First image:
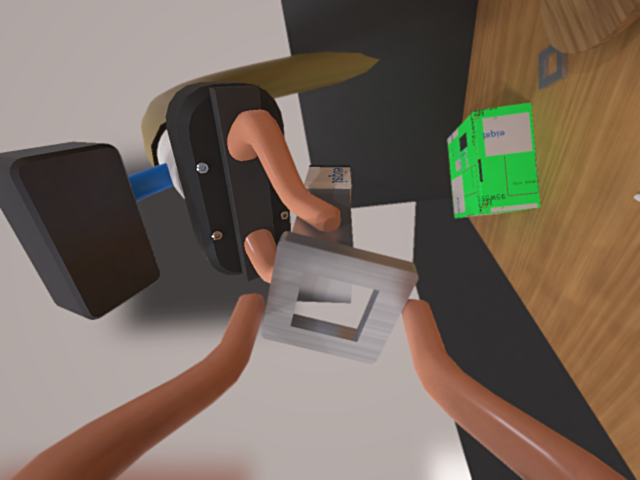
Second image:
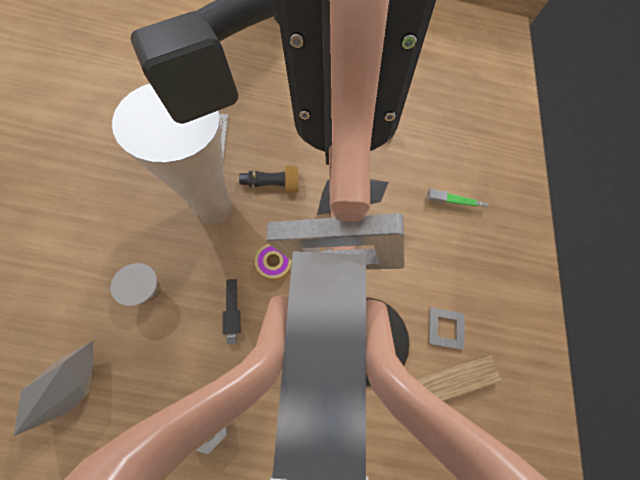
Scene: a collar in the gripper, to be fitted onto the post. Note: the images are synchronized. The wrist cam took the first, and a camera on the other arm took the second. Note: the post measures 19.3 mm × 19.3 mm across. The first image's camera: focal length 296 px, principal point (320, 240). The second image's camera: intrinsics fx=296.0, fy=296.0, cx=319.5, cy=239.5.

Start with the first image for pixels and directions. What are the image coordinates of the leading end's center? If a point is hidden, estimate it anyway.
(333, 296)
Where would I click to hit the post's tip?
(320, 278)
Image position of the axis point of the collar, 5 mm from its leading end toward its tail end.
(332, 308)
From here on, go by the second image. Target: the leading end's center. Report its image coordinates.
(343, 256)
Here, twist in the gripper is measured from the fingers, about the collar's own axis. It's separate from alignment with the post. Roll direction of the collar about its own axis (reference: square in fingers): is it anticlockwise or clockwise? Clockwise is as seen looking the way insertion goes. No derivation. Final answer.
clockwise
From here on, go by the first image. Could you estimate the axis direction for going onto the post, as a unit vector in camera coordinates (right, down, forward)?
[0.06, -0.51, 0.86]
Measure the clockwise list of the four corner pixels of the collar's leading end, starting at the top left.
(282, 229), (416, 262), (373, 350), (265, 325)
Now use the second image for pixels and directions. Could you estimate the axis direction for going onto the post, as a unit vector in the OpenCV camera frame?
[-0.05, 0.93, -0.35]
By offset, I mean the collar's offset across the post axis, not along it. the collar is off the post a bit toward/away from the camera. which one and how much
away, 4 mm
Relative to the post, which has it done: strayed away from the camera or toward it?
away
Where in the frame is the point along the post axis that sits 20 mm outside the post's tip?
(332, 202)
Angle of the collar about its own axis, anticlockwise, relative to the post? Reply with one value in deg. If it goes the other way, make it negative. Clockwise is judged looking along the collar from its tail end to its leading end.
-13.5
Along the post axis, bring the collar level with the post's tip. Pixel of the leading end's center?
(342, 267)
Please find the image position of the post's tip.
(329, 263)
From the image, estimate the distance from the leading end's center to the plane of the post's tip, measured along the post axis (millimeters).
3 mm
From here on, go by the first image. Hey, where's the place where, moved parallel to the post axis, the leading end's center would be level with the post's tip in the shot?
(333, 289)
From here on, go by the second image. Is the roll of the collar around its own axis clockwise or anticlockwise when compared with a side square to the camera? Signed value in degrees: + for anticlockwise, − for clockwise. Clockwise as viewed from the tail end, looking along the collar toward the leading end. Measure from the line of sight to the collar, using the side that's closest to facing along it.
-11.4
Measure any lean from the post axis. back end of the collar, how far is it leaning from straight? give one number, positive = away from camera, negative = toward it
-2.1°
